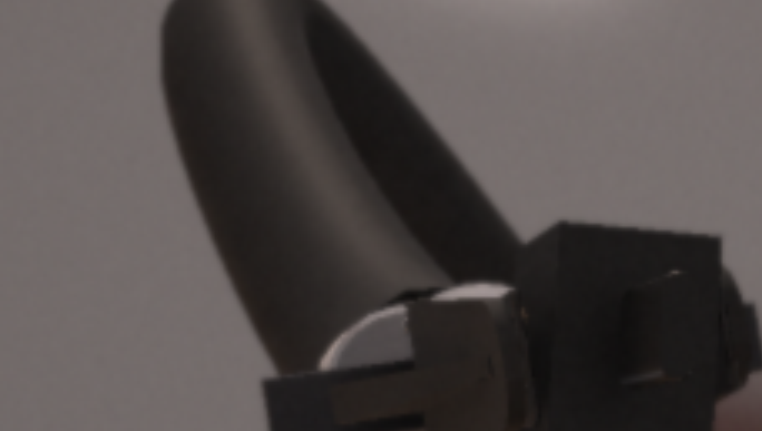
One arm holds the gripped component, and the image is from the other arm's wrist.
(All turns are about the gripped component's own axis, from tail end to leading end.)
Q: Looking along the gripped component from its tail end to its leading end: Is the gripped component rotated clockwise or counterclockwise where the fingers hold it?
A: Counterclockwise
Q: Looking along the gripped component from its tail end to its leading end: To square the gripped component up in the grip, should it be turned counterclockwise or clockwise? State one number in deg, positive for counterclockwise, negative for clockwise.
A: -13
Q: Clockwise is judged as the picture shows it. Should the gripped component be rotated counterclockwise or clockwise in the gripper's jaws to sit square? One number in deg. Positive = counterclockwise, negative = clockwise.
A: +13
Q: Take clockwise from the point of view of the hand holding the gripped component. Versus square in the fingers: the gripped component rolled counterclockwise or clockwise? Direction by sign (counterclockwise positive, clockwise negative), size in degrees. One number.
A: +13
